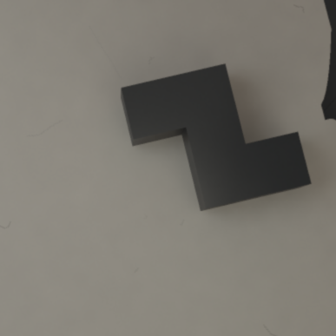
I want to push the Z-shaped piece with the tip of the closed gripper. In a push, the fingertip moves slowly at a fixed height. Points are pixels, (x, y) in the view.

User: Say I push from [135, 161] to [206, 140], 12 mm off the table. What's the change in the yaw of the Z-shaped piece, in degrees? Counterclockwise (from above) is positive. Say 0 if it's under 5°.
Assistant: 0

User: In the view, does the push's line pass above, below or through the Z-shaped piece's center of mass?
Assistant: Through it

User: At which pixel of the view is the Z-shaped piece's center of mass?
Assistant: [212, 139]

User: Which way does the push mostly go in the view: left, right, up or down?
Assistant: right
